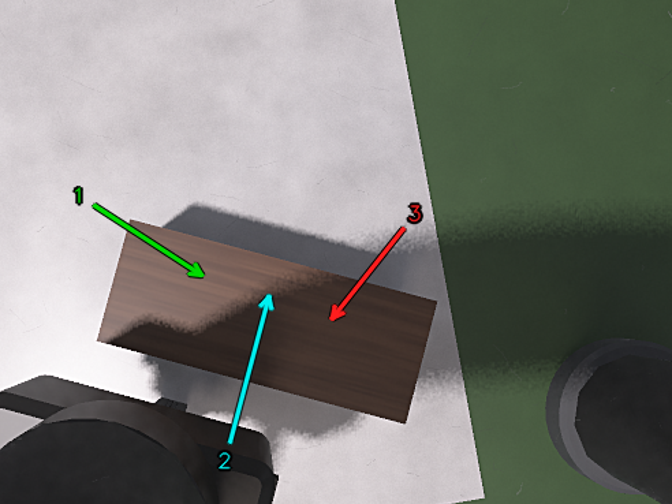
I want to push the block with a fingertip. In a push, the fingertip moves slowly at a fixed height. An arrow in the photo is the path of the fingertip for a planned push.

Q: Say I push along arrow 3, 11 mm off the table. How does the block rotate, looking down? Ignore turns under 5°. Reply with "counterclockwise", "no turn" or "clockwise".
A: clockwise
